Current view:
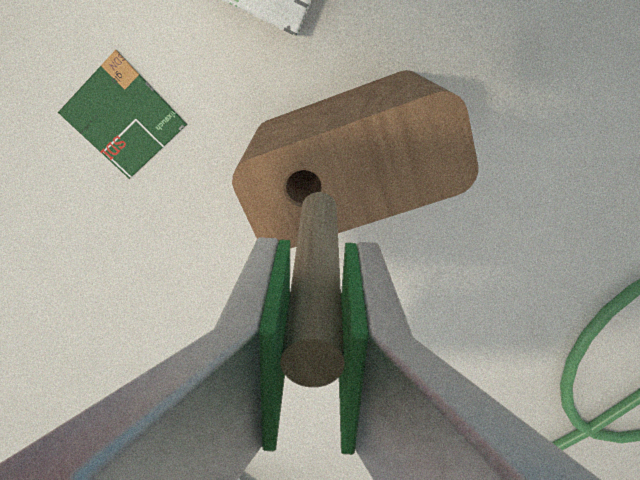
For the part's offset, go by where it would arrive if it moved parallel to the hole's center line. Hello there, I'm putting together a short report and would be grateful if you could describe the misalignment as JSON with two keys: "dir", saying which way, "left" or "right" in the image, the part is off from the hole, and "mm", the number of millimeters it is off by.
{"dir": "right", "mm": 5}
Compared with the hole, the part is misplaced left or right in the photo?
Right
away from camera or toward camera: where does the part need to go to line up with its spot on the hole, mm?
toward camera, 2 mm
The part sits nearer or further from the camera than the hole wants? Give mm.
Further, 2 mm.
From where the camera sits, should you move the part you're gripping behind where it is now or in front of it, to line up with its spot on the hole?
In front
